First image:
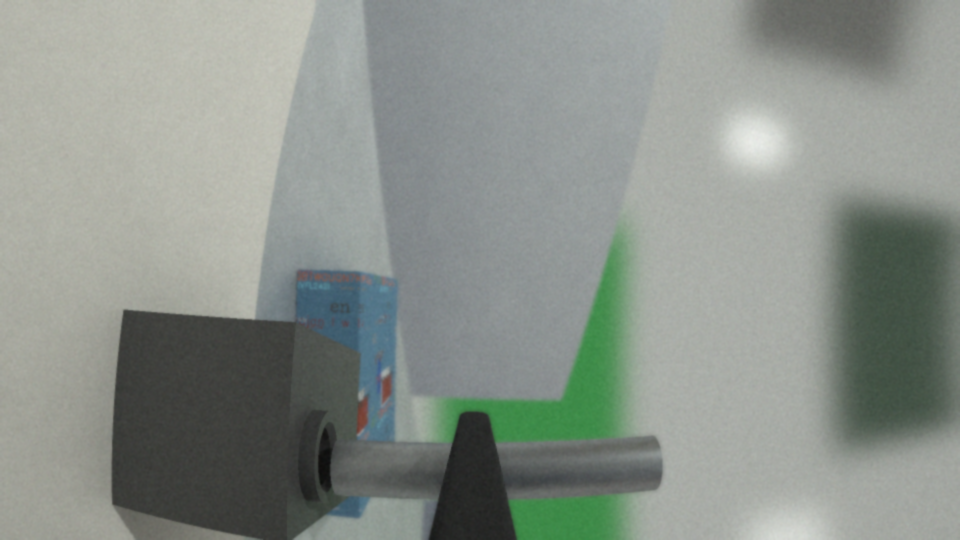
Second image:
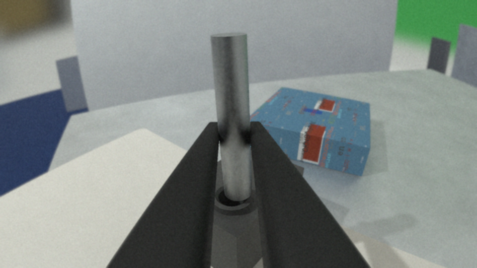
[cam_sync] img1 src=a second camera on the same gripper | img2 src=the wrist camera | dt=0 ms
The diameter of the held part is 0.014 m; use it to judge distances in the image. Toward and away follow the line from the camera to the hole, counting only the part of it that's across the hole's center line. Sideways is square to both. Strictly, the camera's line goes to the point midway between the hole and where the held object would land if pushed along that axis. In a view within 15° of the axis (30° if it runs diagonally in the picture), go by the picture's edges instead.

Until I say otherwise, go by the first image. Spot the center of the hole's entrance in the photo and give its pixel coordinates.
(328, 457)

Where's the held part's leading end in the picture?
(338, 467)

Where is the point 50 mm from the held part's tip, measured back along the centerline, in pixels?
(546, 469)

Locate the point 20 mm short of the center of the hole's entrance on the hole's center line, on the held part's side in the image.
(410, 463)

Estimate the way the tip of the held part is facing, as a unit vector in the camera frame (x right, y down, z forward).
[-1.00, 0.01, 0.00]

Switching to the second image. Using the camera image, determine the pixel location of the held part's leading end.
(238, 191)

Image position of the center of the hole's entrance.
(231, 194)

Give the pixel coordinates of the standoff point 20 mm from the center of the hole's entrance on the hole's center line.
(231, 163)

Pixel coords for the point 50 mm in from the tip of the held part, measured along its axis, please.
(232, 99)

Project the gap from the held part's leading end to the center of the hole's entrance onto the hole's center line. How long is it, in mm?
2.2 mm

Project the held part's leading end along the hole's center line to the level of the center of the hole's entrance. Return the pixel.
(238, 194)

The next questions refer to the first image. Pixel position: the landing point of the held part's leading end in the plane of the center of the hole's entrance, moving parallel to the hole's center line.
(330, 466)

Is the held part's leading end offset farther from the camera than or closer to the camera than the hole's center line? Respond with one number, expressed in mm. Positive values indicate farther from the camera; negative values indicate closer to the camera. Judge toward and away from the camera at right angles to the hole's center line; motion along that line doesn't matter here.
2.4

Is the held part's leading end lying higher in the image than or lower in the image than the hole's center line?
Lower

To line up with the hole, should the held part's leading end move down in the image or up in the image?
Up

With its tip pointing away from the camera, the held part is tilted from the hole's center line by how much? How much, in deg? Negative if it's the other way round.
2

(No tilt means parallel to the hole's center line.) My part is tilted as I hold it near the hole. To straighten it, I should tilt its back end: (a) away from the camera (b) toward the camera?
a

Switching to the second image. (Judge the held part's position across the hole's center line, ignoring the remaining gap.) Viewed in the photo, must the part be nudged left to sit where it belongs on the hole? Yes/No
Yes

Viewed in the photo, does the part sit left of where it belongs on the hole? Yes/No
No
